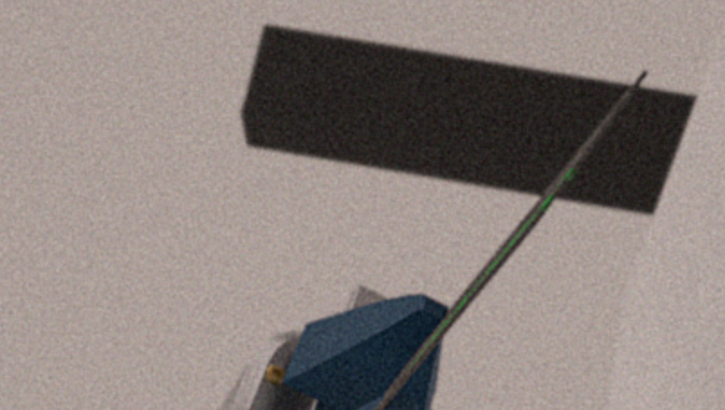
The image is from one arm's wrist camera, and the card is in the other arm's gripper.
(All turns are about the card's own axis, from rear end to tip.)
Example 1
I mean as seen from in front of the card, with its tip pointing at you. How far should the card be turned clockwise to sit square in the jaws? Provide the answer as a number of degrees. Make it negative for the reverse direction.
-15
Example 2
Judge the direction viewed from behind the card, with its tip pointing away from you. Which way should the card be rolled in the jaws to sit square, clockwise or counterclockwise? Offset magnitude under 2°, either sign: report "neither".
clockwise
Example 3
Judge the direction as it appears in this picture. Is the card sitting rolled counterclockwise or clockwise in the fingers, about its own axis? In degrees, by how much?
clockwise, 15°
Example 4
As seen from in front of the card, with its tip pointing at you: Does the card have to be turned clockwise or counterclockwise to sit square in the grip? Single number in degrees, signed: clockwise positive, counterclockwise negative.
-15
